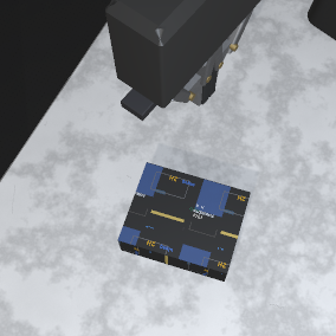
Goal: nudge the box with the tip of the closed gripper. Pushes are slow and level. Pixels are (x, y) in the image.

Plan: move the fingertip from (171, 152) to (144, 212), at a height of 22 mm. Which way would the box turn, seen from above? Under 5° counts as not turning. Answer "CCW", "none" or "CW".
CCW

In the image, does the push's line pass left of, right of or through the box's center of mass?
Left of it

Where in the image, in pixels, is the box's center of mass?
(185, 221)

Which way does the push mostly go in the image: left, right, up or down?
down
